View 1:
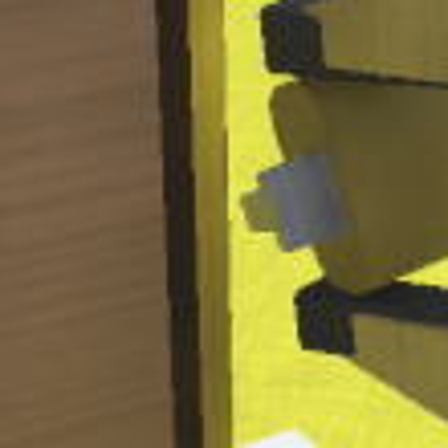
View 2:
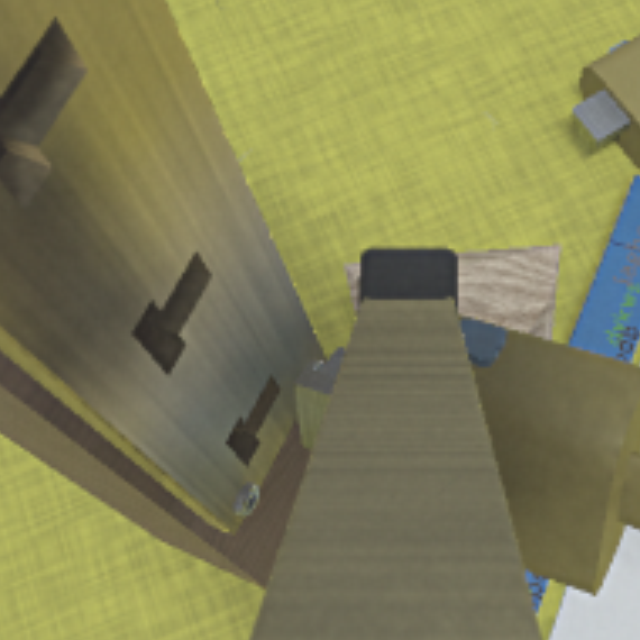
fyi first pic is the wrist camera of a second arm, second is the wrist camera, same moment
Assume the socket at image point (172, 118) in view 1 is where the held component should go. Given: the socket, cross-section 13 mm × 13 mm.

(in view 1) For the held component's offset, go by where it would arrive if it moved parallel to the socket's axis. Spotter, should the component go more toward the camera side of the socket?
Yes
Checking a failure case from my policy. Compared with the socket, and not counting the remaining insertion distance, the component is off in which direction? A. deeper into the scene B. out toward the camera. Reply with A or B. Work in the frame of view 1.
A
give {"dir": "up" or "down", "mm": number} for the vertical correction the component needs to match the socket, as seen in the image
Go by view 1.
{"dir": "up", "mm": 14.5}
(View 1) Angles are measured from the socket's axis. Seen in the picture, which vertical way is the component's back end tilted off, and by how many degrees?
Up, 7°
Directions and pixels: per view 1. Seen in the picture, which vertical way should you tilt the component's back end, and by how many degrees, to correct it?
Down, 7°
